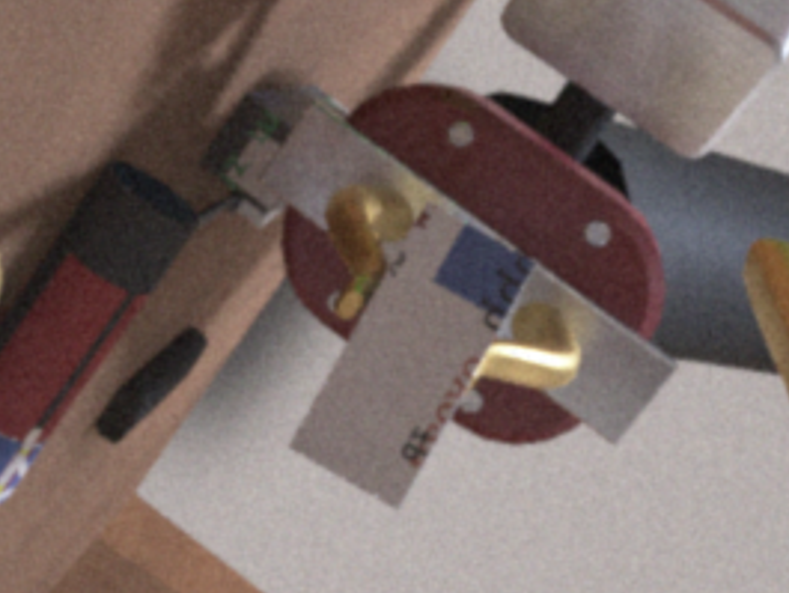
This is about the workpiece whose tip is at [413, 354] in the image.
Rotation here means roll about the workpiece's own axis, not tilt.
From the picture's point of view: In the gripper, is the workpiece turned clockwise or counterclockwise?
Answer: counterclockwise
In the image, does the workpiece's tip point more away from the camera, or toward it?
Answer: toward
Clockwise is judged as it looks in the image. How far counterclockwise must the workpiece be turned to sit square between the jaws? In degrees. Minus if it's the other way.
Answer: -7
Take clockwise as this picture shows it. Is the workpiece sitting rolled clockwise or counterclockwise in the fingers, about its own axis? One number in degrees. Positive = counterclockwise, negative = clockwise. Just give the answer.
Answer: 7
